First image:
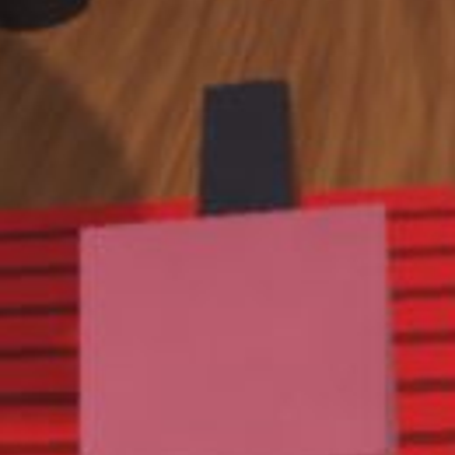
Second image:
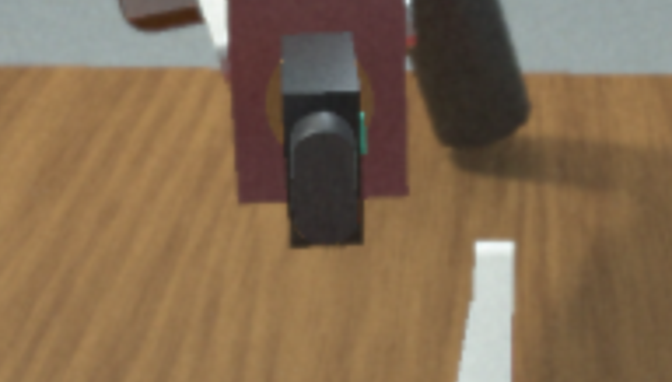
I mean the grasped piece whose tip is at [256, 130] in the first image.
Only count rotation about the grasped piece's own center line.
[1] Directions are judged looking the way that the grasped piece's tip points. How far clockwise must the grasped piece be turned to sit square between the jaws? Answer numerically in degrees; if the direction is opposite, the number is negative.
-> 8
